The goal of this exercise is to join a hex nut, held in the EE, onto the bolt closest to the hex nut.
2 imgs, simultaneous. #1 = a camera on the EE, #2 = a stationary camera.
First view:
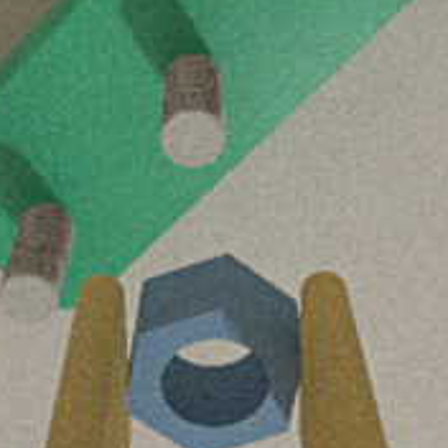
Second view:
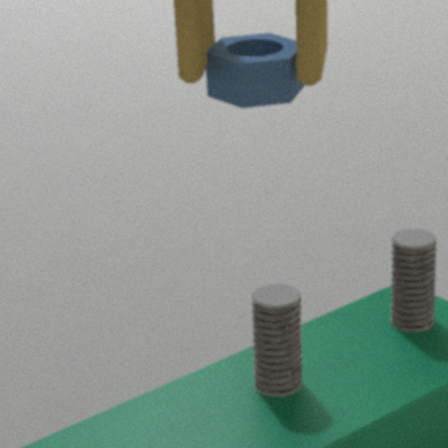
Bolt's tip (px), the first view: [192, 139]
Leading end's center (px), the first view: [212, 325]
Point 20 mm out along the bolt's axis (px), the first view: [190, 214]
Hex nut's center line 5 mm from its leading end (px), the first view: [213, 358]
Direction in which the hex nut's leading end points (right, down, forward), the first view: [-0.01, -0.33, 0.94]
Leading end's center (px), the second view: [256, 92]
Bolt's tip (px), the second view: [276, 294]
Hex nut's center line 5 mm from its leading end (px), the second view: [255, 66]
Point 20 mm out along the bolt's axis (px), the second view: [274, 201]
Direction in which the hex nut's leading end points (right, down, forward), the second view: [0.00, 0.90, 0.43]
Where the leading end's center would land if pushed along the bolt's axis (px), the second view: [262, 296]
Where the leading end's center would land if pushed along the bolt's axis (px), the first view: [209, 132]
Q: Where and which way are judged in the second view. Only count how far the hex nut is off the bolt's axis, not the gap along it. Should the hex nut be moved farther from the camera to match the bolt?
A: Yes
